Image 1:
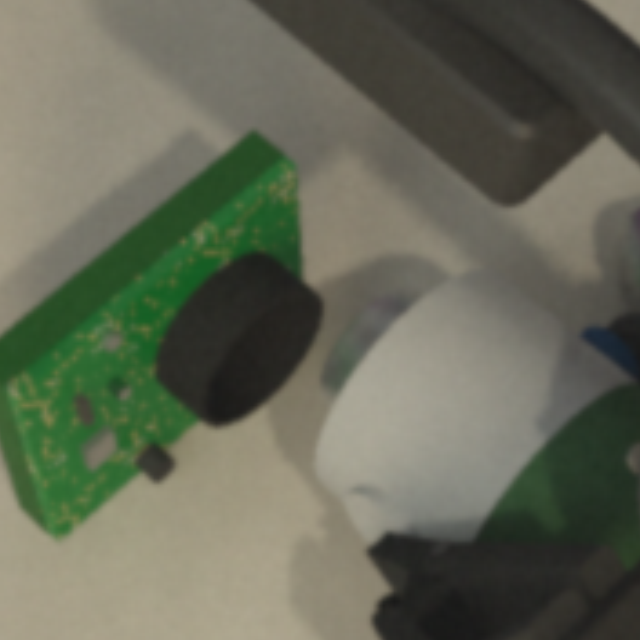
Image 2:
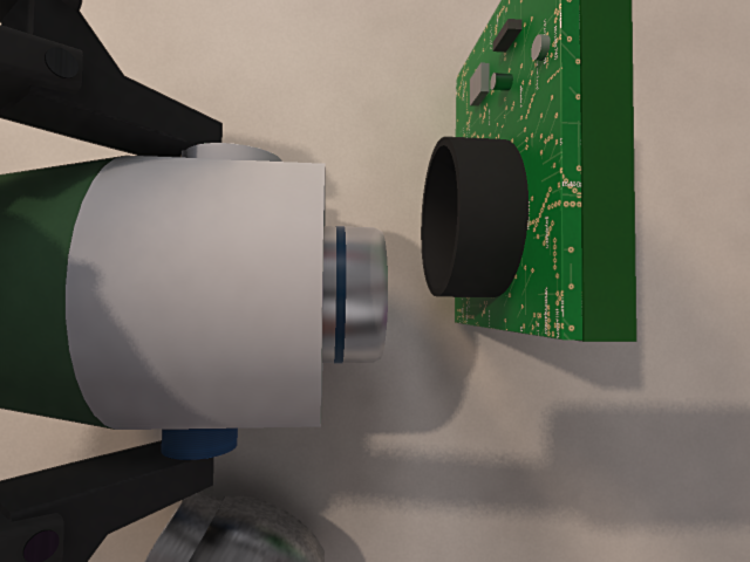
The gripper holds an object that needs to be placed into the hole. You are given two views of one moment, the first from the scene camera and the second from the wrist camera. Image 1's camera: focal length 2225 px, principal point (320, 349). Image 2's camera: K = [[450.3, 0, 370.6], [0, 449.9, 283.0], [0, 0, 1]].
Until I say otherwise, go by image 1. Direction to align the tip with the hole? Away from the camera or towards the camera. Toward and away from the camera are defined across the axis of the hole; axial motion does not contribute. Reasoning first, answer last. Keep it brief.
Image 1: tip at (368, 343), hole at (262, 359)
Image 2: tip at (379, 295), hole at (437, 218)
Let g be the gap along the axis, d the offset away from image 1's camera, and s the offset downward in image 1
s ≈ -17.0 mm
In image 1 it looks 15.0 mm out along the axis: 0.92 g + 0.4 d + 0.01 s = 15.0
In image 2 it looks 18.0 mm across the axis (down is positive): 0.55 d - 0.84 s = 18.0
Solving: g = 13.5 mm, d = 6.8 mm
Final answer: Towards

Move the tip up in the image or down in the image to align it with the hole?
Down

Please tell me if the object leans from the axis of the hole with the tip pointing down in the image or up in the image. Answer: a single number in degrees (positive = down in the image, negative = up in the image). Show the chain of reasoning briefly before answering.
Tip at (368, 343)
50 mm back along its center line: (542, 487)
If it were straight, that would be at (542, 487)
The difference has a component of 0.0 px up in the image
At about 4.87 px/mm, that's 0.0 / 4.87 = 0.0 mm
Its back end leans asin(0.0 / 50) = 0° that way
Final answer: 0
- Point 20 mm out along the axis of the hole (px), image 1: (328, 415)
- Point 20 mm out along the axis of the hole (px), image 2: (352, 215)
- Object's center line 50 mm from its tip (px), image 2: (154, 292)
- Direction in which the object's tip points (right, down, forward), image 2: [0.99, 0.02, 0.10]
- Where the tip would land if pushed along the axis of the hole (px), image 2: (437, 295)
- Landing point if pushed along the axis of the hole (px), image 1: (322, 306)

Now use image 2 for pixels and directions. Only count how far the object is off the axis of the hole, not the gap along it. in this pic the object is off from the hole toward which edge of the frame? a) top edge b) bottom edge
b
